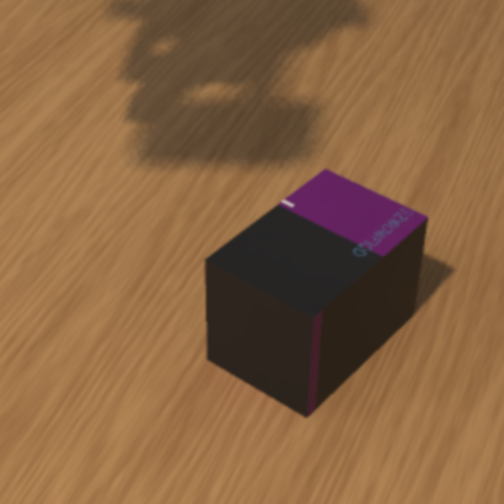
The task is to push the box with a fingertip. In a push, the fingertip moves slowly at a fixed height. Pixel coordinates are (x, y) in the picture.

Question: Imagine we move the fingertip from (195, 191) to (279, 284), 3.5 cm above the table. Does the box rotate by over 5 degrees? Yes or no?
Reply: Yes
